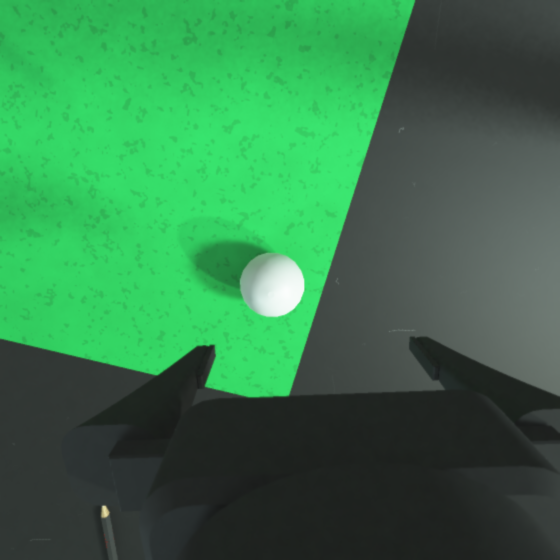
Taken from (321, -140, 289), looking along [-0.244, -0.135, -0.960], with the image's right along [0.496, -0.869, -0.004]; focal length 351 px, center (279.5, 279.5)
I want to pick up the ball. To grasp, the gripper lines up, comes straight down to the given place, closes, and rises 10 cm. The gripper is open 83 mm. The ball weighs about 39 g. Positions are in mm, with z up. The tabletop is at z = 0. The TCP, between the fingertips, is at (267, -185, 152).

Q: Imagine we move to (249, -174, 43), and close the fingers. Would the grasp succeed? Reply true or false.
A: false
